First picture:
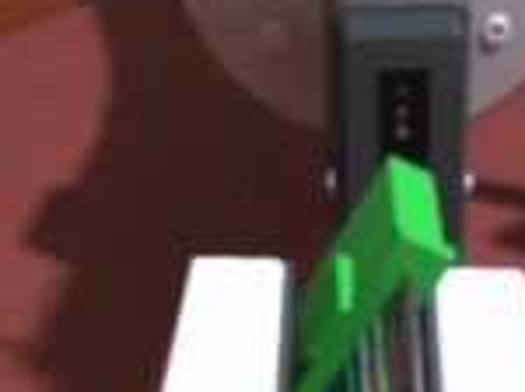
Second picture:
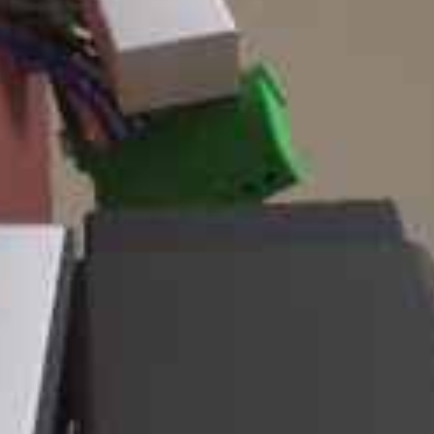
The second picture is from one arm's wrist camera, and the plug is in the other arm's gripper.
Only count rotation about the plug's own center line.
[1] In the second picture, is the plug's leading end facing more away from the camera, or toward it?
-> Toward

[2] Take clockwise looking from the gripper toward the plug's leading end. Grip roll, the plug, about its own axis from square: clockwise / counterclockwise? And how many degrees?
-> Clockwise, 26°

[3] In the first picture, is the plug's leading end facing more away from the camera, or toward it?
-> Away
